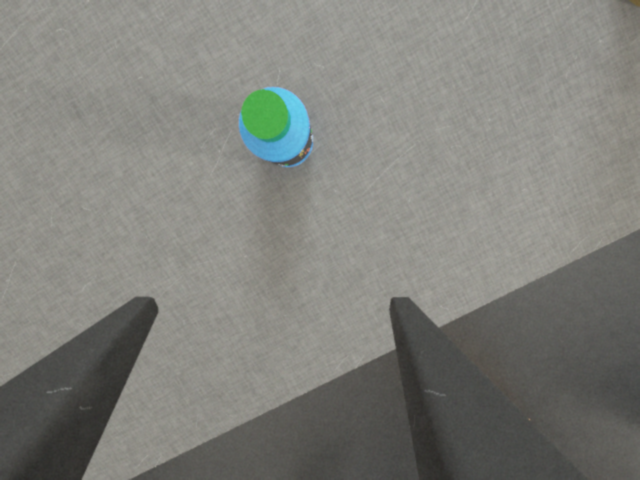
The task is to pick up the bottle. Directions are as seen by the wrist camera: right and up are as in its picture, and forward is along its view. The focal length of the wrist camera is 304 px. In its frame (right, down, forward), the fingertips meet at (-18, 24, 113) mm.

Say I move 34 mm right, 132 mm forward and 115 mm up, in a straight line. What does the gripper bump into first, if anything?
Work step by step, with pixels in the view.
Path of the gripper's tip: (272, 303) to (340, 125)
Height above the table: 191 mm to 40 mm
After 129 mm, a finger hits the bottle at (265, 149).
Answer: The bottle

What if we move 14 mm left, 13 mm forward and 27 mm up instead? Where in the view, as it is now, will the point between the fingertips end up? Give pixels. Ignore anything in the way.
(244, 232)

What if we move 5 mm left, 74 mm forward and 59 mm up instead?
(282, 182)

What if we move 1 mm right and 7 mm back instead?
(270, 307)

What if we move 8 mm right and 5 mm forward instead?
(294, 300)
